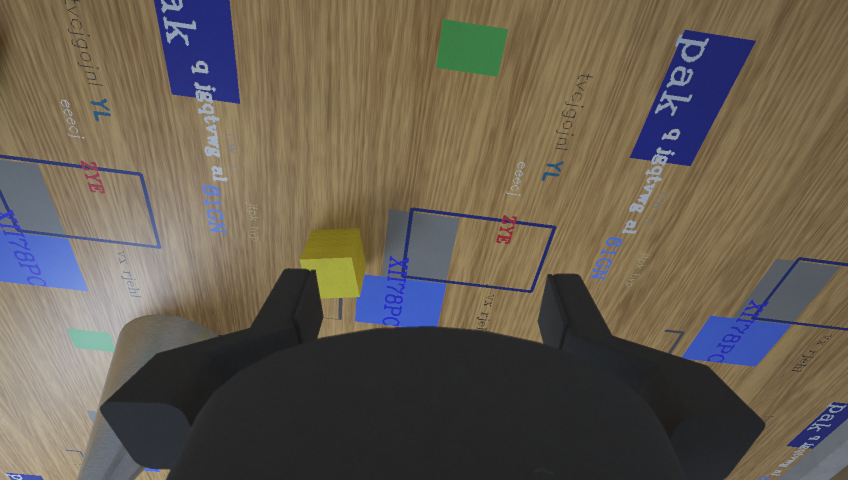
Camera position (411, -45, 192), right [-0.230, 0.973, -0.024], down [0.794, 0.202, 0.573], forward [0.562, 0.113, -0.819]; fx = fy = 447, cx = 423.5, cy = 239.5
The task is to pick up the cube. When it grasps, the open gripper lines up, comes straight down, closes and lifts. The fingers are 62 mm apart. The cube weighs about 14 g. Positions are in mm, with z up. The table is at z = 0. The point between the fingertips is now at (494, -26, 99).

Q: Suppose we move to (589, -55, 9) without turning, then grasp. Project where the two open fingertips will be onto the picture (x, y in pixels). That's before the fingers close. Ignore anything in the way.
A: (285, 299) and (396, 301)

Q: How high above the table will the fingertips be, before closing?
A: 9 mm

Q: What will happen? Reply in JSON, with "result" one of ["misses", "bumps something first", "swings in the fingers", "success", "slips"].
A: {"result": "misses"}

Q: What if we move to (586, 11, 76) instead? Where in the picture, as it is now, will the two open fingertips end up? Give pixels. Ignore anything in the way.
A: (393, 425) and (532, 428)

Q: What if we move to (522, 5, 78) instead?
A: (409, 326) and (581, 329)
